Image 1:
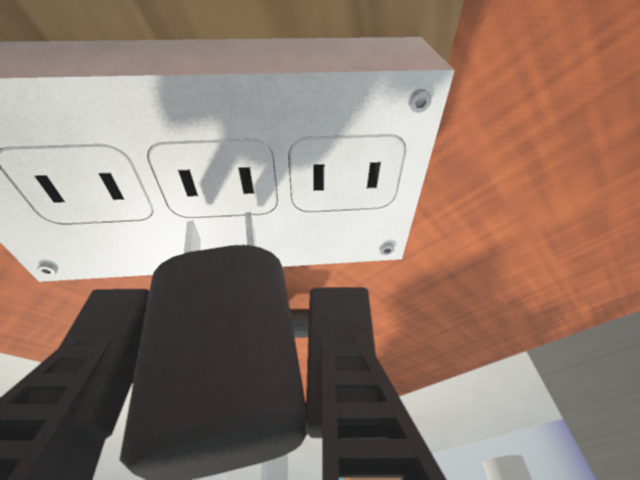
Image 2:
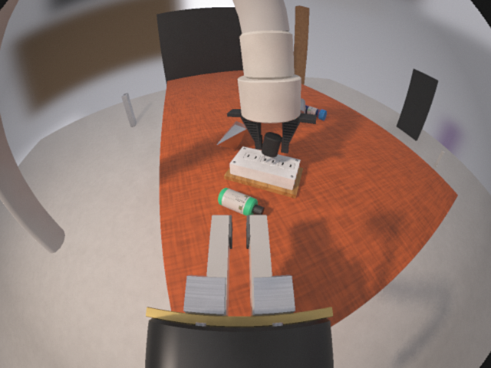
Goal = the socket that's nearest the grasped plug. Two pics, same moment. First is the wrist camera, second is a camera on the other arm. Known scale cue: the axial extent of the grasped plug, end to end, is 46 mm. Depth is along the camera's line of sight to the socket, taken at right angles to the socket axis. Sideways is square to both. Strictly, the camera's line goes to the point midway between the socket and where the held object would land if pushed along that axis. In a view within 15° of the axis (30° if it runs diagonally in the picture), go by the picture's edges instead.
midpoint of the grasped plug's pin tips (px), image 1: (222, 225)
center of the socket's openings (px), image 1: (217, 182)
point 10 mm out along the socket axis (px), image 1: (211, 212)
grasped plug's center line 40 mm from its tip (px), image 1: (223, 406)
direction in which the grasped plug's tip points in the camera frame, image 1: [-0.21, -0.70, 0.68]
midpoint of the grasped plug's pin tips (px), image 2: (267, 161)
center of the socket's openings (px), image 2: (269, 160)
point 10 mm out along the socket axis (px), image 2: (269, 155)
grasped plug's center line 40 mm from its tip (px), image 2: (272, 139)
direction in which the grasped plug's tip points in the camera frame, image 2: [-0.08, 0.67, 0.74]
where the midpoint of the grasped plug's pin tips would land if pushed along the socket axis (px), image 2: (267, 163)
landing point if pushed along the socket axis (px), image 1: (224, 212)
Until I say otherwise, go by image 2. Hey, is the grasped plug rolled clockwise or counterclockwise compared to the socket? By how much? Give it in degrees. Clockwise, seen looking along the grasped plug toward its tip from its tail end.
counterclockwise, 1°
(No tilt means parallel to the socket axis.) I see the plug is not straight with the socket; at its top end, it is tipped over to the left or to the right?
It is tipped to the right.
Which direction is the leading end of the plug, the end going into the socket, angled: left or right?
left
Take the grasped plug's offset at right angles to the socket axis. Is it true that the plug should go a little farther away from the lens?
Yes
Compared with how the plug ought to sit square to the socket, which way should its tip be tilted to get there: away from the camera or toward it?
Toward it
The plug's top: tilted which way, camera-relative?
Toward the camera.
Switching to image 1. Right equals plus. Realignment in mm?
-2.8 mm
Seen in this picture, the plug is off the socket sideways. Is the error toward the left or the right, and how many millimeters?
Toward the right, 2.8 mm
